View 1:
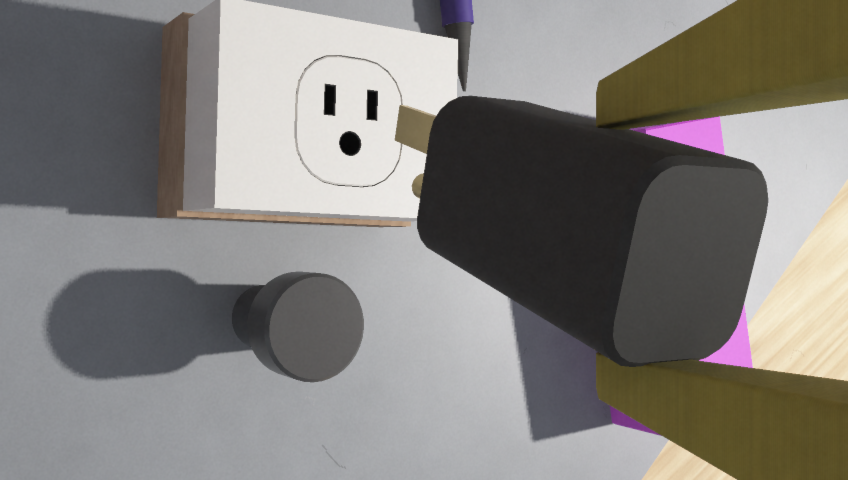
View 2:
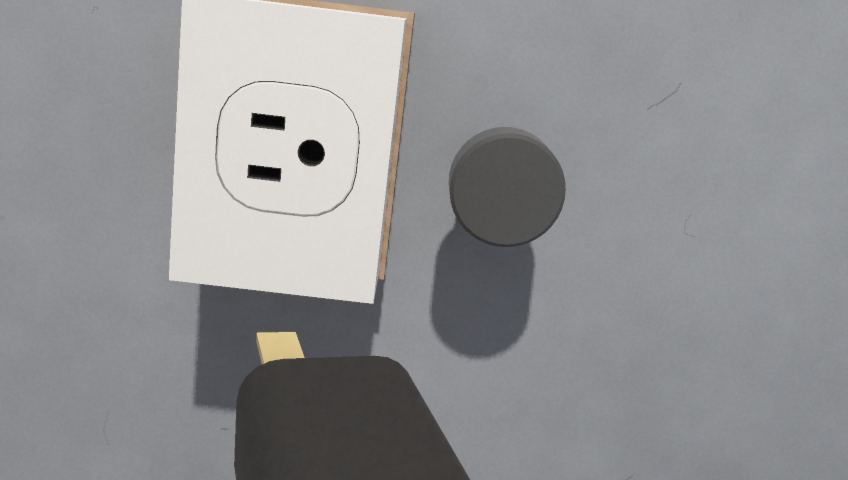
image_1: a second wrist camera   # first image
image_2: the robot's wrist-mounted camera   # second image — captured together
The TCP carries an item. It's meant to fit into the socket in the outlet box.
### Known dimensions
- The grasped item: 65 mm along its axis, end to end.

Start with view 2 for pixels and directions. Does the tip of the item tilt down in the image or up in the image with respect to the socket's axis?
Up

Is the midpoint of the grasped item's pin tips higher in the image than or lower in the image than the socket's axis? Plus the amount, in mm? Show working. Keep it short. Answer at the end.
Tip at (304, 369), socket at (287, 150)
Gap along the axis ≈ 75.5 mm
Pushed straight in, it lands at (346, 249)
Its miss has a component of 99.2 px down in the image
Scale that way ≈ 3.96 px/mm
Offset = 99.2 / 3.96 = 25.1 mm
=> Lower, 25.1 mm

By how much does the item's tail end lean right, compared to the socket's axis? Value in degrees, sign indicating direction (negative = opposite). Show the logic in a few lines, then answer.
Tip at (304, 369)
30 mm back along its center line: (337, 466)
If it were straight, that would be at (274, 458)
The difference has a component of 62.1 px right
At about 7.38 px/mm, that's 62.1 / 7.38 = 8.4 mm
Its tail end leans asin(8.4 / 30) = 16° that way, so its tip points left
=> 16

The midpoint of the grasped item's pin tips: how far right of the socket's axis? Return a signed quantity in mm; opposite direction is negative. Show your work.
Tip at (304, 369), socket at (287, 150)
Gap along the axis ≈ 75.5 mm
Pushed straight in, it lands at (346, 249)
Its miss has a component of 55.7 px right
Scale that way ≈ 4.04 px/mm
Offset = 55.7 / 4.04 = 13.8 mm
=> 13.8
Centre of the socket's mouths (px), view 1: (350, 121)
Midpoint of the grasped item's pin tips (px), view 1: (426, 153)
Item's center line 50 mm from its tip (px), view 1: (607, 230)
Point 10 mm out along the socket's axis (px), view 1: (368, 117)
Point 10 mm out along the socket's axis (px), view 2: (280, 156)
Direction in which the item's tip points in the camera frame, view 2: [-0.27, -0.31, 0.91]
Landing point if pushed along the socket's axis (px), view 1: (267, 177)

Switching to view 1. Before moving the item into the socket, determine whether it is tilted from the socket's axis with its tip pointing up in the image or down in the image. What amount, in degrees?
Up, 16°

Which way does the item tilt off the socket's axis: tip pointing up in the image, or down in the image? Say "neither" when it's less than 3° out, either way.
Up
